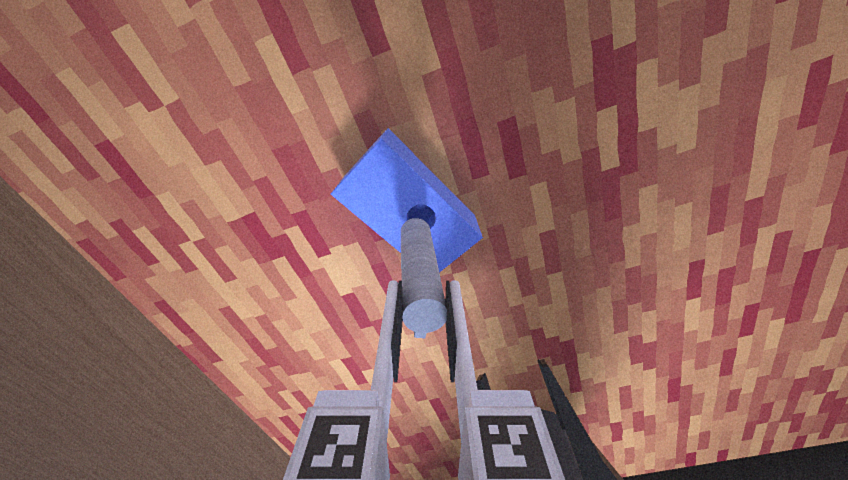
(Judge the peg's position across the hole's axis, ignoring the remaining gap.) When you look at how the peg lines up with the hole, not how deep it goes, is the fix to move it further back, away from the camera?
No
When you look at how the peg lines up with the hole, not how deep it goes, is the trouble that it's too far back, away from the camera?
Yes
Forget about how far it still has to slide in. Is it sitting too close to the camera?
No
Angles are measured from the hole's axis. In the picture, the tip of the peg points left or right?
left
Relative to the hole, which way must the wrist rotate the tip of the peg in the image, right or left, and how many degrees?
Right, 5 degrees
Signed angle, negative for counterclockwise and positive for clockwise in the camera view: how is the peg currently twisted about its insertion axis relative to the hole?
-34°
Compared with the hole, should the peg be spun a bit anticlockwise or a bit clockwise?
clockwise
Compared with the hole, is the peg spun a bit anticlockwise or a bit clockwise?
anticlockwise
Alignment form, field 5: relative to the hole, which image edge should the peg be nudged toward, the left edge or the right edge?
Right edge
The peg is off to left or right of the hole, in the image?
Left
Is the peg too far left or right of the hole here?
left
